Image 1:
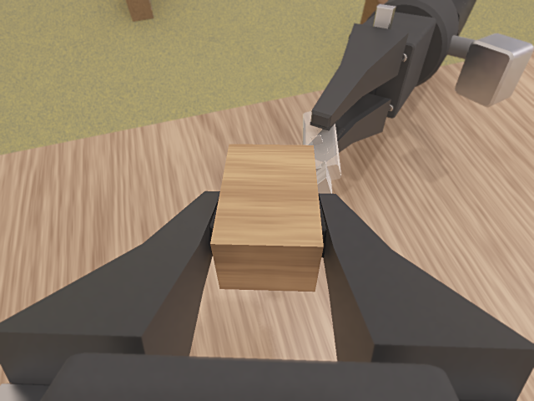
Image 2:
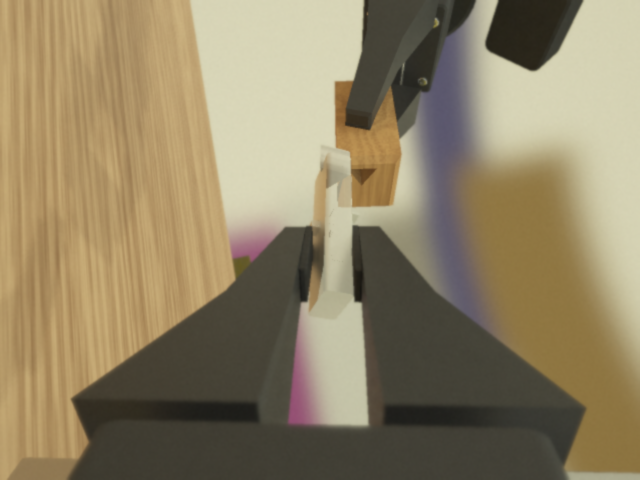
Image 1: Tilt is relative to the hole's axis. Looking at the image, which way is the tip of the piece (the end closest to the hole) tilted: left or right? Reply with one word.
left
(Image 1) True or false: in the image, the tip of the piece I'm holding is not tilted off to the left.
False
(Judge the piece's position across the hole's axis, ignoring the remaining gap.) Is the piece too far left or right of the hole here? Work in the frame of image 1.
right
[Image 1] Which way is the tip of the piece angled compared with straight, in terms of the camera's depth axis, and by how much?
Toward the camera, 2°
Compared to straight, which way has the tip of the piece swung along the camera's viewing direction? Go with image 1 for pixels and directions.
Toward the camera
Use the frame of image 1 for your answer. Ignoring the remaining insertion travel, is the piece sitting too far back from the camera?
Yes.
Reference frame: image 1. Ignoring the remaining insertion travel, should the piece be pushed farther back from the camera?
No.
